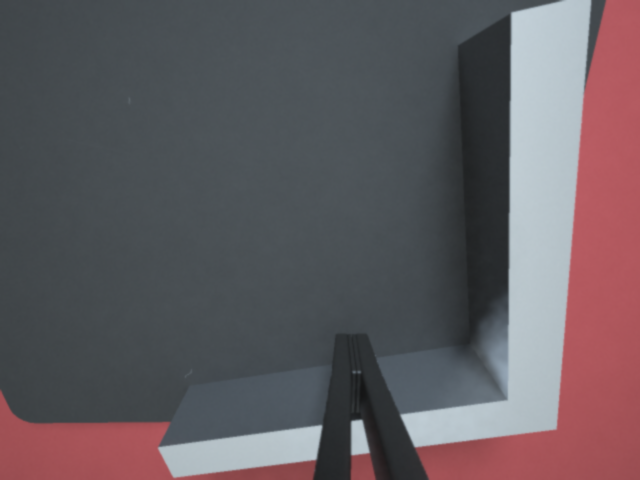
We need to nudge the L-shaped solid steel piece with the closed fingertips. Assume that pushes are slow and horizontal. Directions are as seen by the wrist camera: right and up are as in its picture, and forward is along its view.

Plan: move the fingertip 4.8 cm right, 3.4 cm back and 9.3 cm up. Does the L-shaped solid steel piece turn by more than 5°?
Yes.

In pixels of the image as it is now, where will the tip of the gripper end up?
(531, 71)

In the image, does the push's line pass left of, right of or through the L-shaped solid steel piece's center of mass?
Left of it
